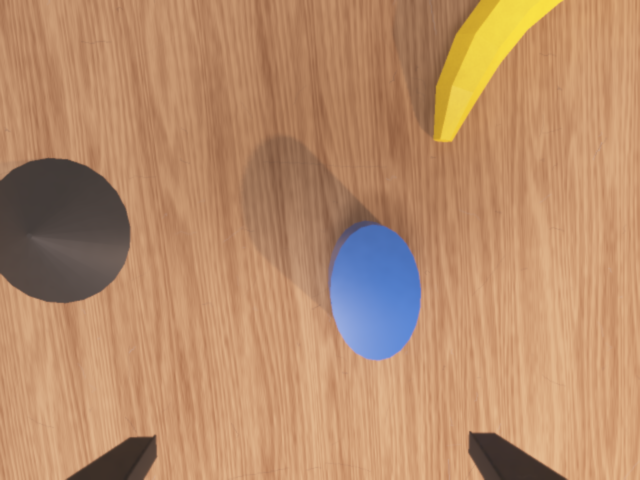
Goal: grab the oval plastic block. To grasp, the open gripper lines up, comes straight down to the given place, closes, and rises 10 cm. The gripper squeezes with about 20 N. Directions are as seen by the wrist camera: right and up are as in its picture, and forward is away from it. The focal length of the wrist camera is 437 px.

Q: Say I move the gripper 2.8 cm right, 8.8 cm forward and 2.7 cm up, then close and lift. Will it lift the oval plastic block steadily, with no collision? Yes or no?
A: Yes

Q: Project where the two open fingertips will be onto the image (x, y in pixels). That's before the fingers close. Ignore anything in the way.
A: (276, 312) and (464, 311)

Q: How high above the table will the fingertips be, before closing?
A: 2.5 cm

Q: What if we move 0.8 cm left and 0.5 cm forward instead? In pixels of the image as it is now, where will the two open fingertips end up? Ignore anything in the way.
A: (136, 439) and (437, 435)

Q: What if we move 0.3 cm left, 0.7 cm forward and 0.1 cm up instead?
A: (157, 432) and (452, 429)

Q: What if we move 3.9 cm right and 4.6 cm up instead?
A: (282, 297) and (592, 295)
